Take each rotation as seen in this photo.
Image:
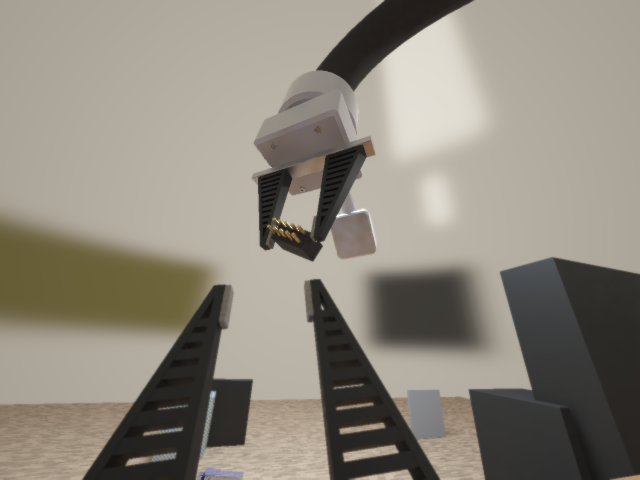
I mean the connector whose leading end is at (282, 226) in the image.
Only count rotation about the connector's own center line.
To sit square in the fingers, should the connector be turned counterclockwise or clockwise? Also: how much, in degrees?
Counterclockwise, 27.0 degrees
